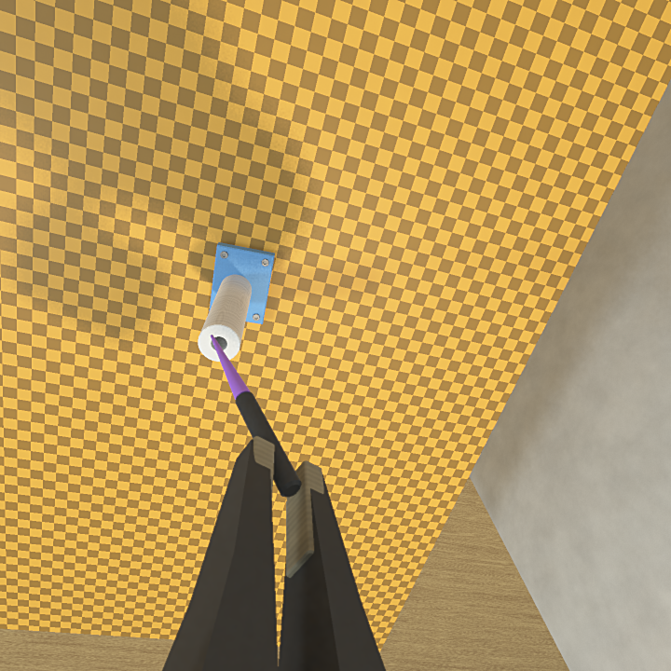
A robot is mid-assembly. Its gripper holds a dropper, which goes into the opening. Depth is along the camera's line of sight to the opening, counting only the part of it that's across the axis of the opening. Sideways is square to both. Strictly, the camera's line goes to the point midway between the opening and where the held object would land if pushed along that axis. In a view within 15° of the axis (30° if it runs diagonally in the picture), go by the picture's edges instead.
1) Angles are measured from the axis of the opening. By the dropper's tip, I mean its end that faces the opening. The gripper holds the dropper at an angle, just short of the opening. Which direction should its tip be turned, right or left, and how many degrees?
Right, 25 degrees
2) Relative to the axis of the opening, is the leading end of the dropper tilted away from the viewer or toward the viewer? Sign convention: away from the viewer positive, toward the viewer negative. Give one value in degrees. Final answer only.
-1
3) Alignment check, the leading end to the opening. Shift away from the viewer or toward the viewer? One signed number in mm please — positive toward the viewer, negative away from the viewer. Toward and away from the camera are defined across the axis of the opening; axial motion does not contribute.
-13.9
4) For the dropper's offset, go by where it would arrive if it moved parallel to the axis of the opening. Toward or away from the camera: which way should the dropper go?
Away from the camera
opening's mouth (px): (219, 343)
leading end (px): (211, 335)
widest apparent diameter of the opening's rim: 17 px
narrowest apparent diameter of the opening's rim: 14 px
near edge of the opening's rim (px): (221, 336)
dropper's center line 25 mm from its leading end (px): (228, 367)
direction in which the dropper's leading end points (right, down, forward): [-0.48, -0.53, 0.70]
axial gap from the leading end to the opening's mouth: 20.9 mm
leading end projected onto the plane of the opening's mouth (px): (218, 318)
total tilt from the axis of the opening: 25°
